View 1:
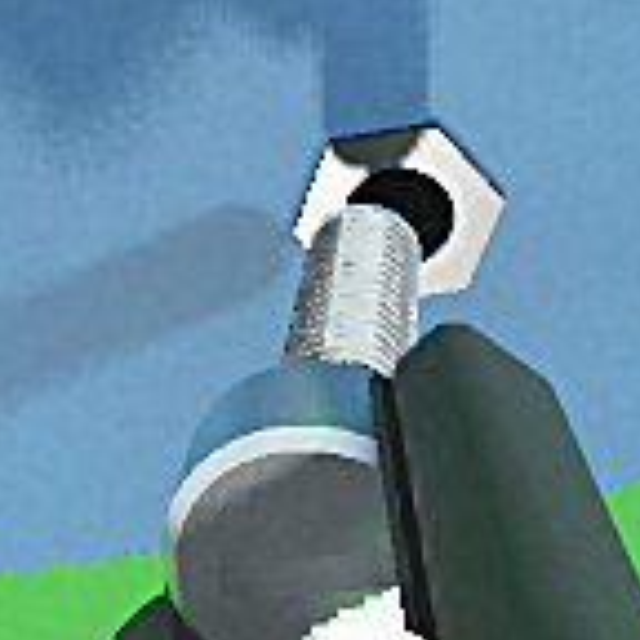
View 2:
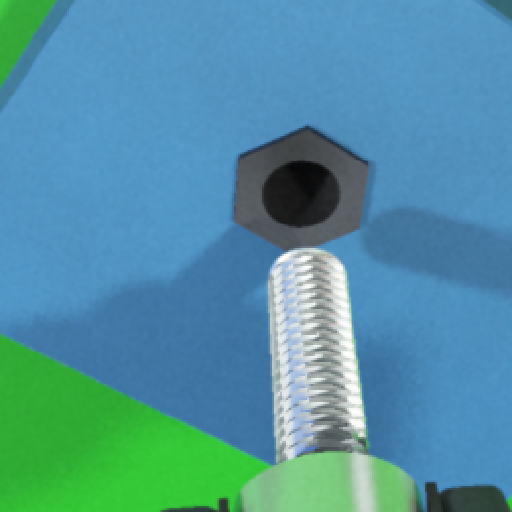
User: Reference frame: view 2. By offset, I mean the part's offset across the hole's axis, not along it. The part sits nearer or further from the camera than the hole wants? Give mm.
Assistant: Further, 4.6 mm.
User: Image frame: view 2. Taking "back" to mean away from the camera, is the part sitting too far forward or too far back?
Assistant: too far back
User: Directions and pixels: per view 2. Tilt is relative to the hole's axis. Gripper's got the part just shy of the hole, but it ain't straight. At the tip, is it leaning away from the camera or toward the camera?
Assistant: Toward
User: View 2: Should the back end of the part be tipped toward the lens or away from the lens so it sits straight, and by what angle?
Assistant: Toward the lens, 7°
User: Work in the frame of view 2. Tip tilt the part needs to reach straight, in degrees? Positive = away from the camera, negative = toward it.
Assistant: +7°
